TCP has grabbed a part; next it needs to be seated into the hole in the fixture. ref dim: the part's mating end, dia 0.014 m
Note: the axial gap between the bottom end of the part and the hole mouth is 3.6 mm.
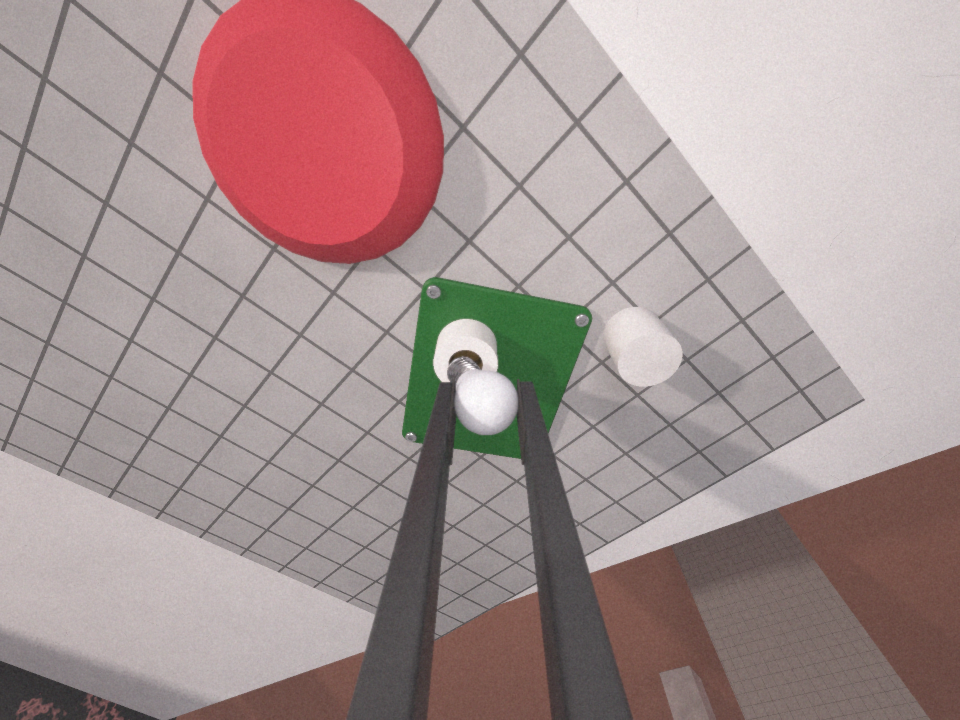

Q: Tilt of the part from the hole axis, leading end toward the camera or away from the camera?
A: away
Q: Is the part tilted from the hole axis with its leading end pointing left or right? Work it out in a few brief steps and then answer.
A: Leading end at [461, 370]
30 mm back along its center line: [486, 403]
If it were straight, that would be at [457, 413]
The difference has a component of 28.4 px right
At about 2.64 px/mm, that's 28.4 / 2.64 = 10.8 mm
Its back end leans asin(10.8 / 30) = 21° that way, so its leading end points left
Answer: left
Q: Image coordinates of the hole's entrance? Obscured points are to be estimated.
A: [465, 364]
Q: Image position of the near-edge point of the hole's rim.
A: [466, 349]
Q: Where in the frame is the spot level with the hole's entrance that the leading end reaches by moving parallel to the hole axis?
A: [461, 365]
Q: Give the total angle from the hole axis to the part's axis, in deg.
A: 23°
